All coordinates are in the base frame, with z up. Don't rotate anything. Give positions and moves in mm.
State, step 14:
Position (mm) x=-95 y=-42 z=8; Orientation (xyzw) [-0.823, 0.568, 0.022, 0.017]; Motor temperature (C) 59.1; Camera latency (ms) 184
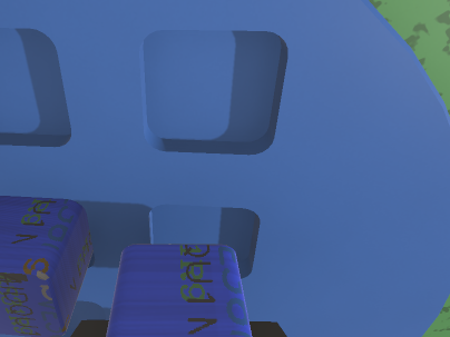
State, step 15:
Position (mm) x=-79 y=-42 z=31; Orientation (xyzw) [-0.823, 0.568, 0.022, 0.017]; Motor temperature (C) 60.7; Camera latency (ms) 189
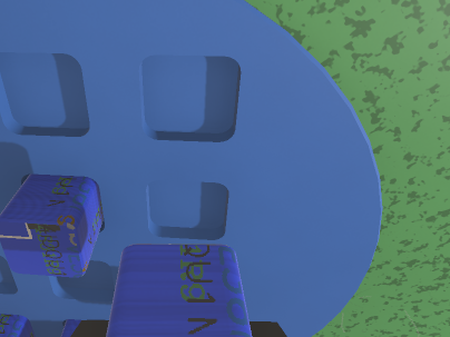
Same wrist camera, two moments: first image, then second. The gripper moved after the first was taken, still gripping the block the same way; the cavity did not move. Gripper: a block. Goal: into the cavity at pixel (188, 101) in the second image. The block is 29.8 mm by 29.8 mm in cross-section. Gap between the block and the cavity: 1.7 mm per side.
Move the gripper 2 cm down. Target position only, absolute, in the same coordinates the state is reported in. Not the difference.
x=-79 y=-42 z=11

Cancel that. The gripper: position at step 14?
x=-95 y=-42 z=8

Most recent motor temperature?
60.7 C

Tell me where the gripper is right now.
x=-79 y=-42 z=31

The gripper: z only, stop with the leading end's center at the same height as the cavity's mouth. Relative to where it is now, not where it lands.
x=0 y=0 z=-34
